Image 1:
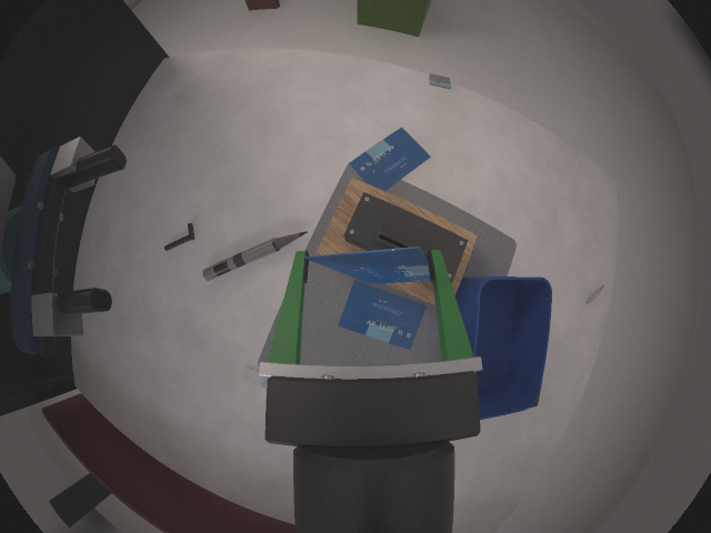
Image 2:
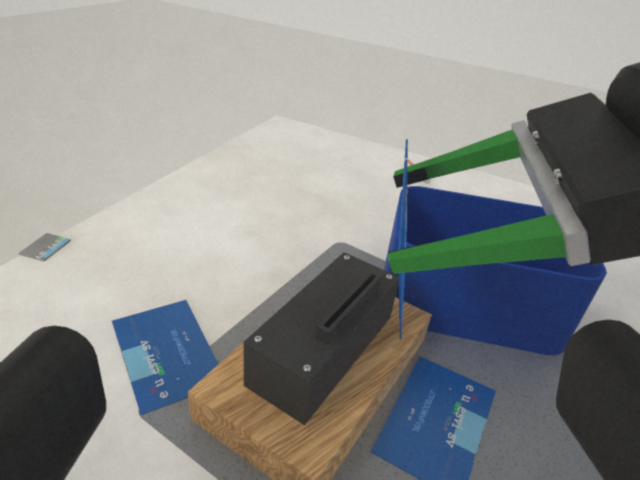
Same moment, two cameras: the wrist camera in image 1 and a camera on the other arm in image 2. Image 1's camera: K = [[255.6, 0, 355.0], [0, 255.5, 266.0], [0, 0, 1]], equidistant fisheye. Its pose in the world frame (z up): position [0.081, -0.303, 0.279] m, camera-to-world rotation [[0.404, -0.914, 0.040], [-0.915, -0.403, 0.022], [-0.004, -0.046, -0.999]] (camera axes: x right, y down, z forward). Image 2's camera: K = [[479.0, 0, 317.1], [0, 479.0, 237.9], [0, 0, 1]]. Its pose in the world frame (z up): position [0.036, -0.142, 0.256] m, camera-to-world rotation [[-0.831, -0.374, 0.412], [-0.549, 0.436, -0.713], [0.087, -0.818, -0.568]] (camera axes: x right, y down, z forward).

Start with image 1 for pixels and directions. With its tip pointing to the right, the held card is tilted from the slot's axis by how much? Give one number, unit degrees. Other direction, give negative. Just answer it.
24

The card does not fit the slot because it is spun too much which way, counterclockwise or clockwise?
counterclockwise

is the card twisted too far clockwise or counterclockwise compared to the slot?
counterclockwise

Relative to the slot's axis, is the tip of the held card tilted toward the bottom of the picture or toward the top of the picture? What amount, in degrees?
Down, 9 degrees

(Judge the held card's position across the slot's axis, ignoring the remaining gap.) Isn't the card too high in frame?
No

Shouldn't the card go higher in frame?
Yes
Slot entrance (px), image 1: [410, 249]
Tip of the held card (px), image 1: [403, 281]
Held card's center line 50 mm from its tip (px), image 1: [382, 268]
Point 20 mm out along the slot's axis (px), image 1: [415, 246]
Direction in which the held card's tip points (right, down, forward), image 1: [0.41, 0.20, 0.89]
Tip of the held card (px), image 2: [403, 291]
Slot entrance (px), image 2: [351, 299]
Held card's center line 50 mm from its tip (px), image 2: [403, 240]
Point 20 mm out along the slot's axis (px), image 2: [356, 272]
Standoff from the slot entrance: 20.1 mm
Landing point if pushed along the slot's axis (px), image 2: [396, 318]
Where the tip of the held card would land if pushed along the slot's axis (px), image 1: [399, 281]
